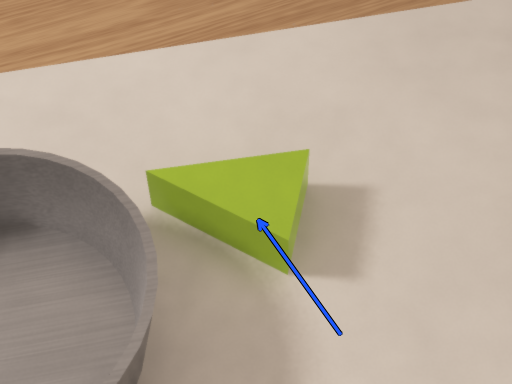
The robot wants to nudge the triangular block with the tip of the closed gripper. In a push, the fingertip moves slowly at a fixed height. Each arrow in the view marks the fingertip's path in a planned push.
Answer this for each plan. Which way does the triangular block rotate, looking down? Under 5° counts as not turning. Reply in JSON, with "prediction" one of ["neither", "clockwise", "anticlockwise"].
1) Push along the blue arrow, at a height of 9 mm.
{"prediction": "neither"}
